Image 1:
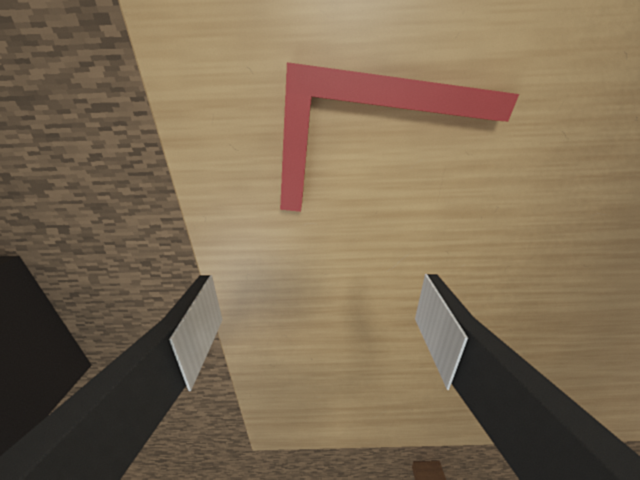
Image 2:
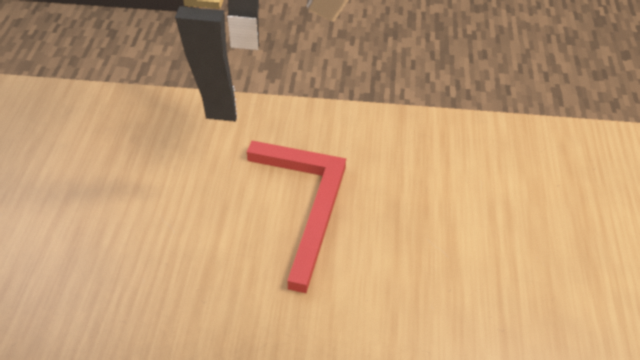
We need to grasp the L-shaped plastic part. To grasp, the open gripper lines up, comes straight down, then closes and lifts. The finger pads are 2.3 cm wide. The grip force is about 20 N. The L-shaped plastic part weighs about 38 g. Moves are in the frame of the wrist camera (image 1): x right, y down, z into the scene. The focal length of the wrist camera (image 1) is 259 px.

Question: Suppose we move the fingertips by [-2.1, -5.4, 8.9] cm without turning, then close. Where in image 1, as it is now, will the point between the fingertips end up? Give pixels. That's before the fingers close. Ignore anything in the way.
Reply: [291, 200]

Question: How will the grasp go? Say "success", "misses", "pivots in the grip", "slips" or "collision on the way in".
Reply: success

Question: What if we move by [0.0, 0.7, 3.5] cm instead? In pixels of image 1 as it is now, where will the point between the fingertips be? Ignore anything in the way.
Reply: [319, 296]

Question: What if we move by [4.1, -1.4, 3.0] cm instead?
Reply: [396, 259]

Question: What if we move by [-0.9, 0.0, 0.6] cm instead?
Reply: [297, 295]

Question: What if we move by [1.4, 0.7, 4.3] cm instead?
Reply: [343, 293]

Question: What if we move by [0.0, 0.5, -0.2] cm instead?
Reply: [318, 312]

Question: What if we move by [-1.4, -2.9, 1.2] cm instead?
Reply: [287, 229]

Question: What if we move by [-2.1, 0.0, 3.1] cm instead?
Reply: [279, 284]
